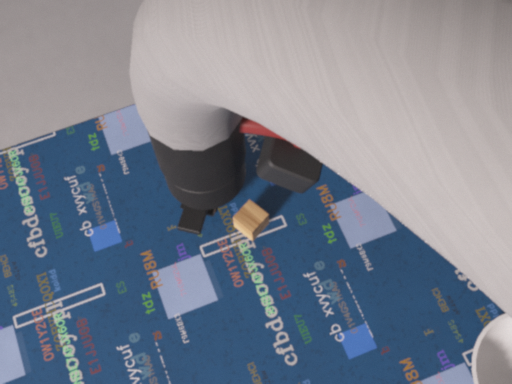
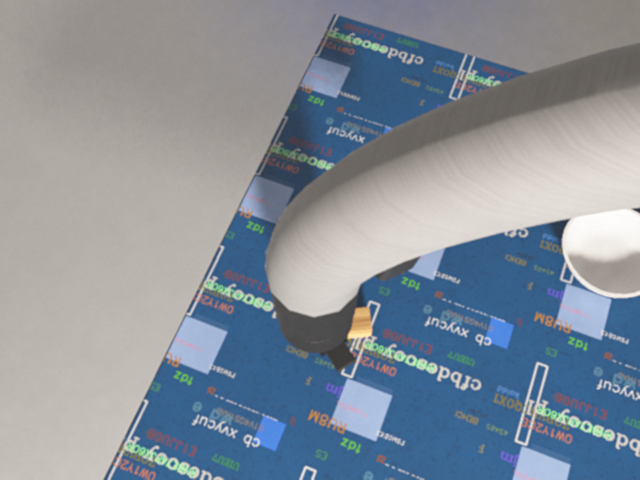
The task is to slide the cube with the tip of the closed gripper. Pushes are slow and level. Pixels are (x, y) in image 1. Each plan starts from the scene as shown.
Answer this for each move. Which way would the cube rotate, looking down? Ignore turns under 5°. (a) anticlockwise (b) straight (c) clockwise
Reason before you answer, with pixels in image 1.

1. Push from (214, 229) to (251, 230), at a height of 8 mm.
Center of mass: (251, 220)
Looking along the push, its line passes 8 mm right of the center of mass.
Pushing on the right turns it counterclockwise.
Answer: a

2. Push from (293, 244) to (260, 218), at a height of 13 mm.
Center of mass: (251, 220)
Looking along the push, its line passes 6 mm right of the center of mass.
Pushing on the right turns it counterclockwise.
Answer: a
